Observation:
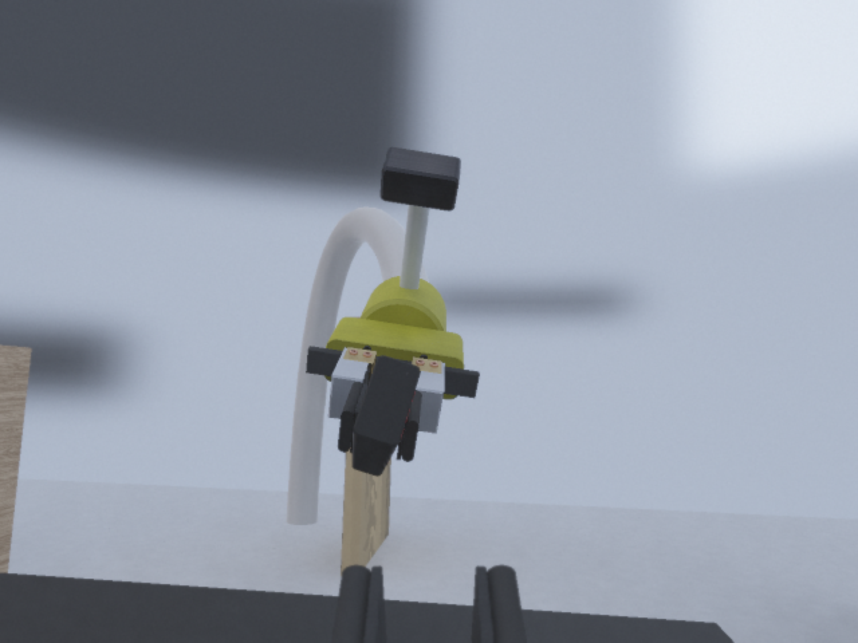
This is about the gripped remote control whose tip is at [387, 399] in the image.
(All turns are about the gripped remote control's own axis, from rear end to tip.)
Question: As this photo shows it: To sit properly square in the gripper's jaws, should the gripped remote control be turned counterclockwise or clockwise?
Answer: counterclockwise
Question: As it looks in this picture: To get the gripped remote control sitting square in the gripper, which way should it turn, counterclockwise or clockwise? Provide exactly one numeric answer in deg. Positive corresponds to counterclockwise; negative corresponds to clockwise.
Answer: 8
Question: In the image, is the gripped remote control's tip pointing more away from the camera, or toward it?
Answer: toward
